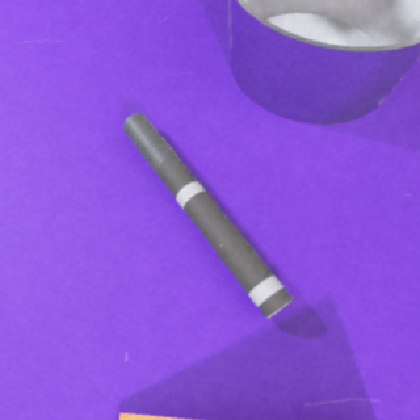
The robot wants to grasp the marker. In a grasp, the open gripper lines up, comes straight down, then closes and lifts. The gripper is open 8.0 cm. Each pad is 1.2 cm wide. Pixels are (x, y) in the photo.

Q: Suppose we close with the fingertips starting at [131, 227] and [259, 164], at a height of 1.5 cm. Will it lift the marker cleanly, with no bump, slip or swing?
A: No.
